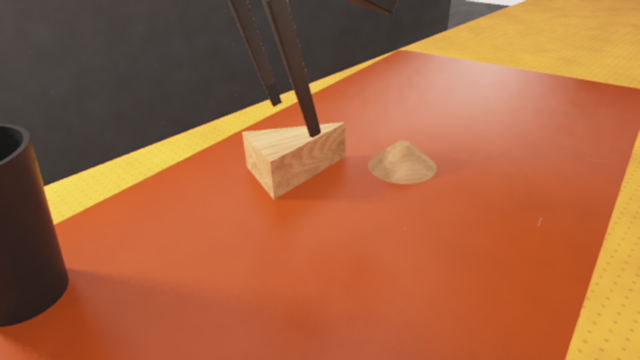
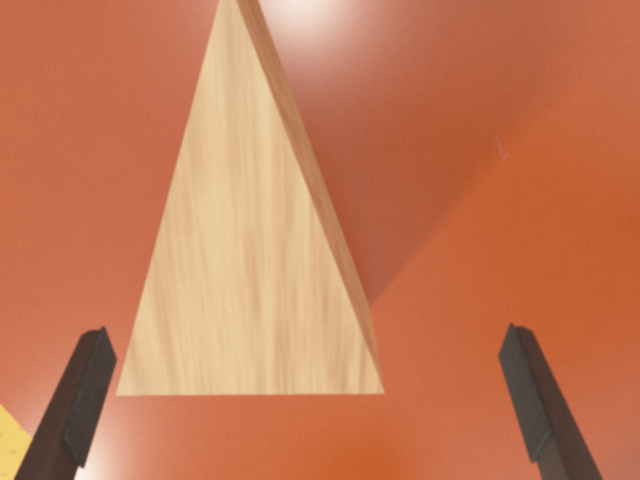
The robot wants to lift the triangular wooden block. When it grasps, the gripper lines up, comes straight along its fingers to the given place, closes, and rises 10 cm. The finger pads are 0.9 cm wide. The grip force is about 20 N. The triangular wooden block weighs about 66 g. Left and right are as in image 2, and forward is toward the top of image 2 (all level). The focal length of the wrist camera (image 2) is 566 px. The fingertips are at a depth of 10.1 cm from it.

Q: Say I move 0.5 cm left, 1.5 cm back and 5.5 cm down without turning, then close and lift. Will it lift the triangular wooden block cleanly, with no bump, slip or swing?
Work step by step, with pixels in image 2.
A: Open fingertips: [164, 265] and [417, 264]
Their height above the table: 0.6 cm
Way in: a finger hits the triangular wooden block at [140, 377].
Answer: No

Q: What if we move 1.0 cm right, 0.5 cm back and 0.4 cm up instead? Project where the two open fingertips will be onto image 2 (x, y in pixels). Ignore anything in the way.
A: [165, 379] and [560, 376]

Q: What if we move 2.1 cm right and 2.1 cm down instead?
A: [242, 281] and [570, 279]

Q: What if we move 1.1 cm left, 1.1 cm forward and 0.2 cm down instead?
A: [38, 283] and [445, 281]

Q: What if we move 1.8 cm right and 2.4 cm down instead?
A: [228, 274] and [549, 272]
